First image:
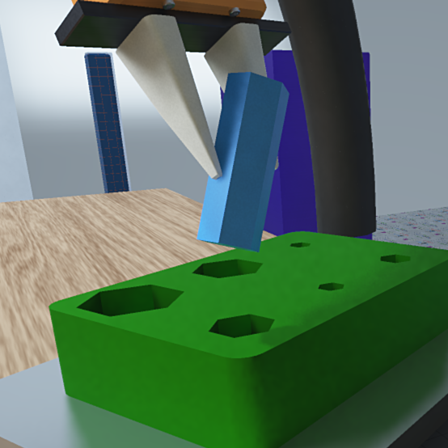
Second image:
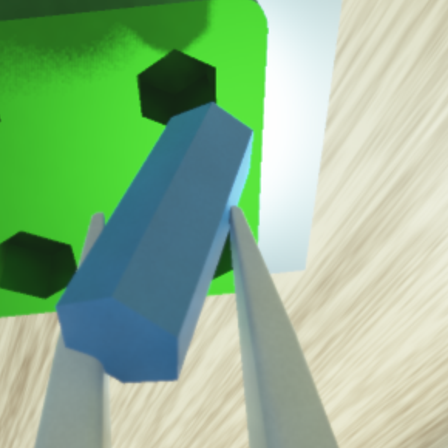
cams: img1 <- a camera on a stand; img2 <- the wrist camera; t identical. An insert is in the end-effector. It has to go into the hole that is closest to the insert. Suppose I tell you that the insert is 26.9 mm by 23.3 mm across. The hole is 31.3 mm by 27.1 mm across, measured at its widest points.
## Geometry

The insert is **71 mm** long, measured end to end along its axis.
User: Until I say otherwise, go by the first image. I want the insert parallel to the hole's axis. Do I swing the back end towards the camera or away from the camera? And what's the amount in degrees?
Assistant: Towards, 15°
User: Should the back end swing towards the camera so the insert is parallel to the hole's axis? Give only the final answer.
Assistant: Yes
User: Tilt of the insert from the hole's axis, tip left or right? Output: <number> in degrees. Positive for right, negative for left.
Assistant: -15
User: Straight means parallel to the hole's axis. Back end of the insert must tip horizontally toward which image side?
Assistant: Left
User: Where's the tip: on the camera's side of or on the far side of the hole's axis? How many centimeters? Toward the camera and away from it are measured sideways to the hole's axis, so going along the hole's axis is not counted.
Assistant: Camera's side, 0.62 cm
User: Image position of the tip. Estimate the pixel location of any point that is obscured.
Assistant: (228, 245)
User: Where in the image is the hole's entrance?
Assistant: (242, 325)
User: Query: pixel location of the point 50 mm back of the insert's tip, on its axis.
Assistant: (250, 130)
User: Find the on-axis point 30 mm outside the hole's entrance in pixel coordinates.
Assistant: (236, 262)
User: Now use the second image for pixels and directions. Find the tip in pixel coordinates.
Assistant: (210, 144)
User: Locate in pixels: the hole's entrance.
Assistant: (177, 92)
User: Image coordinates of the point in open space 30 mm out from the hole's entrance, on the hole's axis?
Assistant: (185, 137)
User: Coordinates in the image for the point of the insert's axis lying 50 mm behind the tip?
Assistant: (153, 266)
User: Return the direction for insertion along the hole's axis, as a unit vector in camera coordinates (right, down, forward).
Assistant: [-0.07, -0.64, 0.77]
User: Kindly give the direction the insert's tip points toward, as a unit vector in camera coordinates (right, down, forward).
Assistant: [0.30, -0.63, 0.72]
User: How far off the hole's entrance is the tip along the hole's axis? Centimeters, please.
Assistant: 3.89 cm
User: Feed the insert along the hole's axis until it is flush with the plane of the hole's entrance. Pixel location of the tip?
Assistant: (195, 84)
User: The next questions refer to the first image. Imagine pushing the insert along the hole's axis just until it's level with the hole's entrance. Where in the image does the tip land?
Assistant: (236, 330)
